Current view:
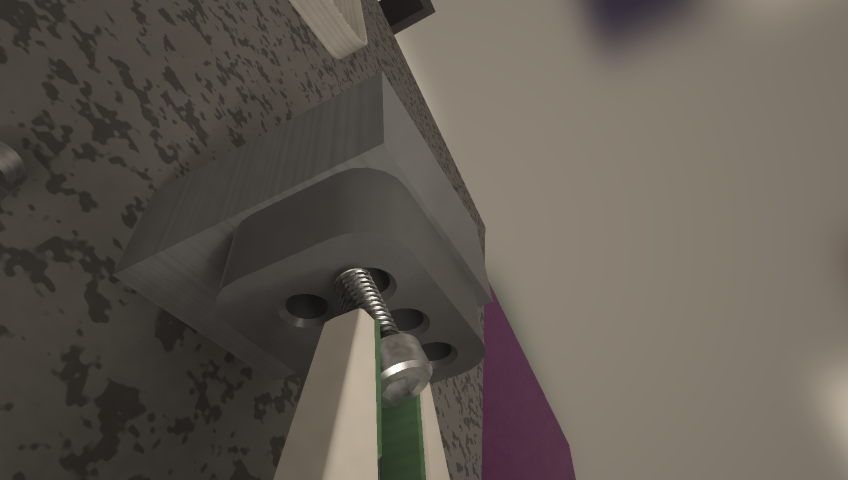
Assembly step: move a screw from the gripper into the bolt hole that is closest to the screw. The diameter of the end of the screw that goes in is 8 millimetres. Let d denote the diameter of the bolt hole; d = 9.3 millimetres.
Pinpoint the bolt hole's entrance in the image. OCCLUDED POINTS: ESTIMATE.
[368, 286]

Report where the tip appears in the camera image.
[352, 280]

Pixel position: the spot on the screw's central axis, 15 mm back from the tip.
[377, 336]

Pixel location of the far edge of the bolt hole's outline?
[367, 300]

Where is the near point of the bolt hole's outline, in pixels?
[368, 272]

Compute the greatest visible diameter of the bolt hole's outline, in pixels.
44

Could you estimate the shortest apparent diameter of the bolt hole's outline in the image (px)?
28

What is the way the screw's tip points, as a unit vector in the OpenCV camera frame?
[-0.41, -0.63, 0.66]

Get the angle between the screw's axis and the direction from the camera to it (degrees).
49

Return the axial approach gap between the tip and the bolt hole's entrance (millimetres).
1.4

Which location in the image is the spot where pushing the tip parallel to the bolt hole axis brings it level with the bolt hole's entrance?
[352, 275]

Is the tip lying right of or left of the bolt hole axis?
Left

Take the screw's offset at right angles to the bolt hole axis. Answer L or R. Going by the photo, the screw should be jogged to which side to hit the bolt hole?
R

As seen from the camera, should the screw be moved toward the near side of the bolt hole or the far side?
far

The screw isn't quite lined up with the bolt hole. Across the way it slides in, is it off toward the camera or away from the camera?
toward

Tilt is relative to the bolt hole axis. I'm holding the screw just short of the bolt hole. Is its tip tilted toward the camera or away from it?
Away from the camera.

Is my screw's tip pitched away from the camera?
Yes.

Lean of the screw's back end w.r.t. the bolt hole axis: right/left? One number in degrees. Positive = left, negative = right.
-20
